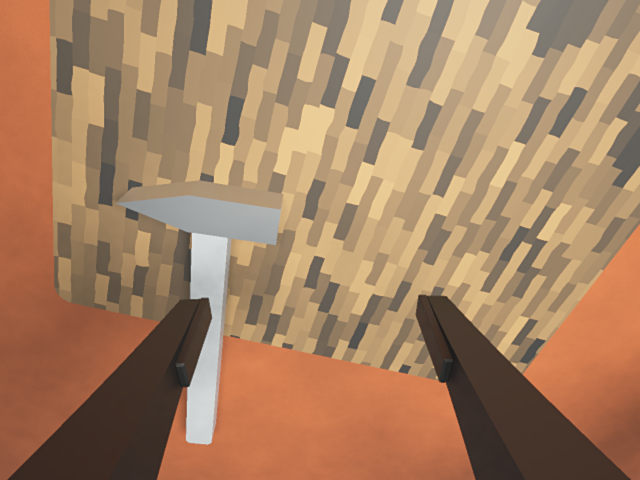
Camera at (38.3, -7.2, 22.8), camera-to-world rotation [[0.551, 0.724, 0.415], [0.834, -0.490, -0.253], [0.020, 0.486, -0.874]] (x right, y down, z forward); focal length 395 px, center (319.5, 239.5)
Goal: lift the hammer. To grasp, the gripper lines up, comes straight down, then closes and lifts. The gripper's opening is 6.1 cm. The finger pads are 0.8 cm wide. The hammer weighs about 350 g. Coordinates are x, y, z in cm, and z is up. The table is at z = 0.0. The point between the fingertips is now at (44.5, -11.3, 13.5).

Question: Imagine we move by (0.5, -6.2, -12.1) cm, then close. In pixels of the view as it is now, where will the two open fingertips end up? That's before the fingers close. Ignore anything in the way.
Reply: (181, 232) and (282, 231)

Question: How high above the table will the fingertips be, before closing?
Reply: 1.4 cm

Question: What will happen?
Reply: It's held firmly, and lifts cleanly.
